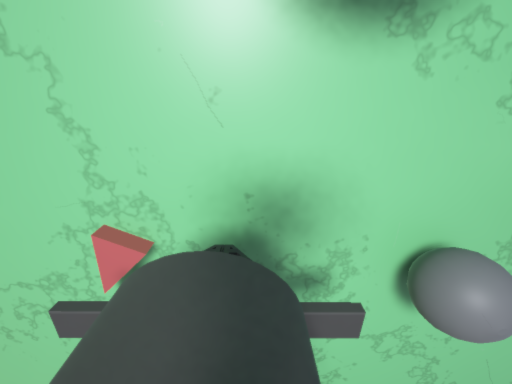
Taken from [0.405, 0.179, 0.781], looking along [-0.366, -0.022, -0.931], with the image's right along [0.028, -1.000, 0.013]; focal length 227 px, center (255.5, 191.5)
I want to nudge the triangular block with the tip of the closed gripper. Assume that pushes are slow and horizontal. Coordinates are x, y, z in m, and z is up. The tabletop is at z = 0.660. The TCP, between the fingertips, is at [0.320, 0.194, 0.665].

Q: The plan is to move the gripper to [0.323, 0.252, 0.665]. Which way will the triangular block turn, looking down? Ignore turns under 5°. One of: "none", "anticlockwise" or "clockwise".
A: anticlockwise
